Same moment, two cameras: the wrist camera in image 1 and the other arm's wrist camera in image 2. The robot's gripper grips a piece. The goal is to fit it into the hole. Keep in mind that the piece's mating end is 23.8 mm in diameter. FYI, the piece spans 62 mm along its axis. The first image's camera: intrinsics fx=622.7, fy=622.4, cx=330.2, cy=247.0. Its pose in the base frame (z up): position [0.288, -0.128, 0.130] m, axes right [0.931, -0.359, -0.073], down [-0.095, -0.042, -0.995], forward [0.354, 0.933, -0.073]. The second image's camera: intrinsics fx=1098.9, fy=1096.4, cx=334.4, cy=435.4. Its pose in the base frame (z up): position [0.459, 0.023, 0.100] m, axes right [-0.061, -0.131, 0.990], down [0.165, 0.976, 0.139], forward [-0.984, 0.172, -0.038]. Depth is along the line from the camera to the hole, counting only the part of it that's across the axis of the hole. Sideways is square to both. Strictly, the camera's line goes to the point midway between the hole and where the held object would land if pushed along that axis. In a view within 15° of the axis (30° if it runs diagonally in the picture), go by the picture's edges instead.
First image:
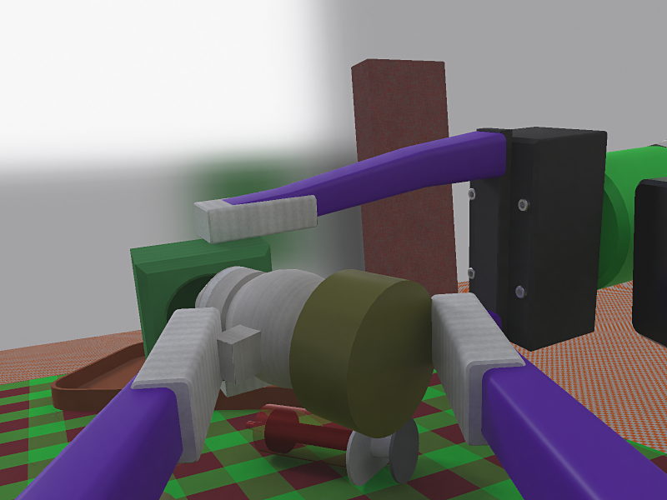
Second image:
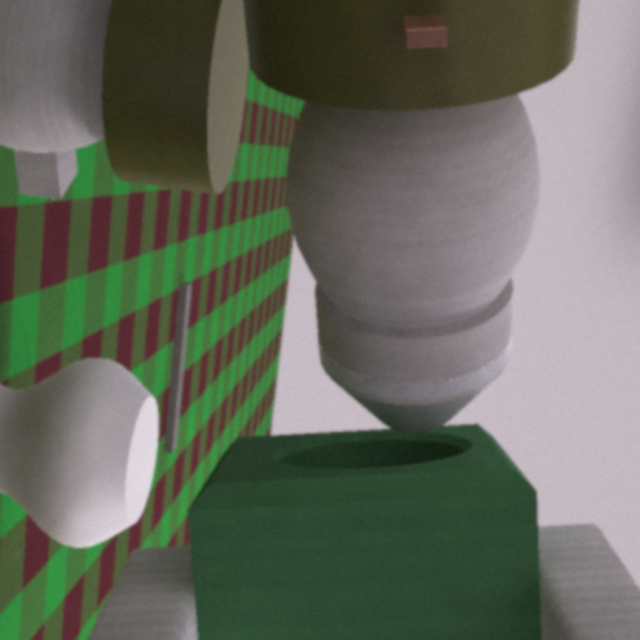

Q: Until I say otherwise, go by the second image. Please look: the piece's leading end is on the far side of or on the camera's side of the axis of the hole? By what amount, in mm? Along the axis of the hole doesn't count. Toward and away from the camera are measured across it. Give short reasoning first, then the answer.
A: The second image: leading end at (414, 408), hole at (371, 448)
The first image: leading end at (210, 303), hole at (210, 317)
Let g be the gap along the axis, d the offset away from the second image's camera, and s the offset to the right in the second image
s ≈ 5.9 mm
In the second image it looks 4.9 mm out along the axis: 0.98 g + 0.17 d = 4.9
In the first image it looks 1.8 mm across the axis (right is positive): -0.92 d + 0.4 s = 1.8
Solving: g = 4.9 mm, d = 0.6 mm
Final answer: Far side, 0.6 mm

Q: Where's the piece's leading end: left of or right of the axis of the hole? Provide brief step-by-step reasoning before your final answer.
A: Leading end at (414, 408), hole at (371, 448)
Gap along the axis ≈ 4.8 mm
Pushed straight in, it lands at (416, 445)
Its miss has a component of 45.2 px right
Scale that way ≈ 7.64 px/mm
Offset = 45.2 / 7.64 = 5.9 mm
Final answer: Right

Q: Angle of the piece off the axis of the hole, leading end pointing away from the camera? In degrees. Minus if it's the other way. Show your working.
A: If it were straight, the piece would be seen about 82° from end-on
It's seen about 54° from end-on
Its back end leans 82 - 54 = 28° towards the camera, so its leading end points away from the camera
Final answer: 28
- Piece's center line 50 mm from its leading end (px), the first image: (352, 346)
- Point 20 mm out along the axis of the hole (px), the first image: (225, 343)
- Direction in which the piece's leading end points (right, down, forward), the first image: [-0.76, -0.13, 0.63]
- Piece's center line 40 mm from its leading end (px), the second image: (411, 111)
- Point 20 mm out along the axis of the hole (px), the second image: (363, 295)
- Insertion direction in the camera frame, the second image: [0.06, 0.99, 0.16]
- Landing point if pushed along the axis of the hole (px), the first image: (206, 298)
